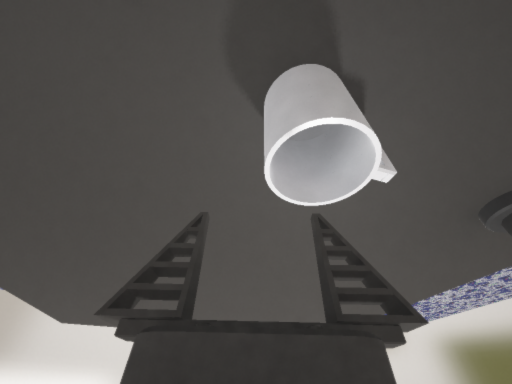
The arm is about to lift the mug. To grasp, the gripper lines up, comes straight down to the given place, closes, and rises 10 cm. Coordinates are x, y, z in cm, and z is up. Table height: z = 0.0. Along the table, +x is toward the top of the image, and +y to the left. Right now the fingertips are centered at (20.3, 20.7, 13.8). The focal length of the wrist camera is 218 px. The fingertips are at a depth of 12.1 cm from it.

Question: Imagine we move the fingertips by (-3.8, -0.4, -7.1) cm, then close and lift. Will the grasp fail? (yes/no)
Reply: yes
